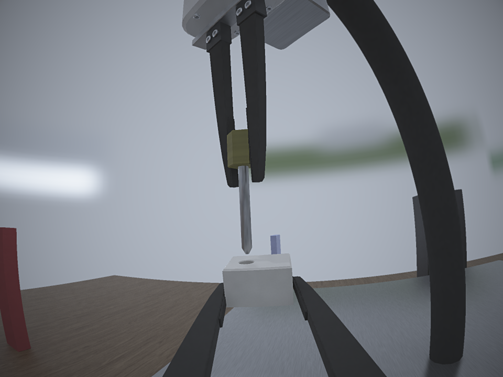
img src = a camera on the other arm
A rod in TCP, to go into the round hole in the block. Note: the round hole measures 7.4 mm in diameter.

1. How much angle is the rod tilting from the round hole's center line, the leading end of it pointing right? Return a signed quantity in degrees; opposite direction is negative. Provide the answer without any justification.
-2
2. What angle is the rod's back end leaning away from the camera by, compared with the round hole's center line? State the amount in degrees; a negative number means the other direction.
4
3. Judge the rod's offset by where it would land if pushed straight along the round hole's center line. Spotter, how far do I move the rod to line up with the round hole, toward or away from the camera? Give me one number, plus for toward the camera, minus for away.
+3.5 mm
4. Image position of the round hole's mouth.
(246, 262)
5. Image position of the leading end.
(247, 253)
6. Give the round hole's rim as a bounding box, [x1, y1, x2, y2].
[239, 260, 253, 264]
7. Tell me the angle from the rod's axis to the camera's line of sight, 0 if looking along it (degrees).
81°
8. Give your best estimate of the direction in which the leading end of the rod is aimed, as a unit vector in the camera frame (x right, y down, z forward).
[0.05, 0.99, -0.09]
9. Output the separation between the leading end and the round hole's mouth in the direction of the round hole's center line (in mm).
3.4 mm
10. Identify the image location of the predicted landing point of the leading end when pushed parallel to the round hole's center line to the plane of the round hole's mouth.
(247, 260)
